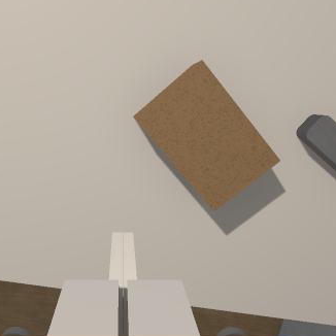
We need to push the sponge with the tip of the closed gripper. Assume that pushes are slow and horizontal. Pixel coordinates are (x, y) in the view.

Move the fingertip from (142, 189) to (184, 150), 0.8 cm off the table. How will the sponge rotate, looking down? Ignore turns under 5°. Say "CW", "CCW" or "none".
none
